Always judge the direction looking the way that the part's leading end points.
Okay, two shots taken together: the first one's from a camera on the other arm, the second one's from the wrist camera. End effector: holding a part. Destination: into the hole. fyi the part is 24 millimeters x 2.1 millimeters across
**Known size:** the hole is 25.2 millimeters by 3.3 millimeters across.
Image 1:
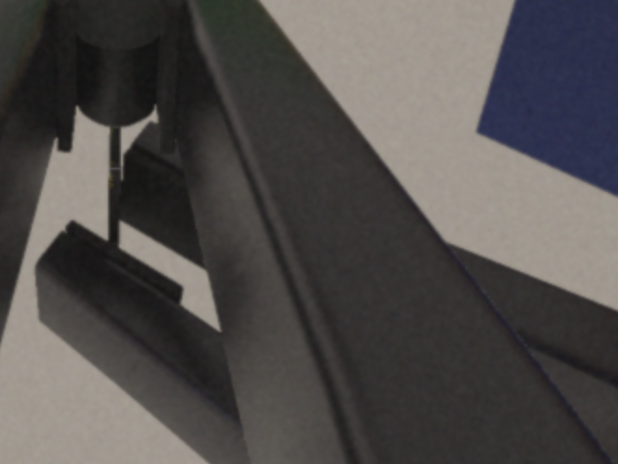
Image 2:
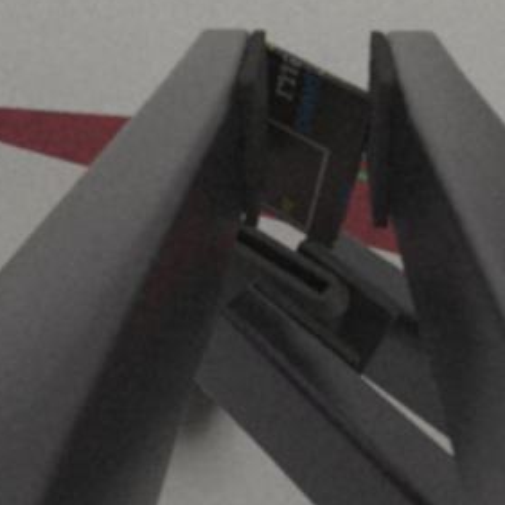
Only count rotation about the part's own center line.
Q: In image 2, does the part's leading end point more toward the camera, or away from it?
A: away
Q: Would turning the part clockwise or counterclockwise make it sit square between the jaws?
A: counterclockwise
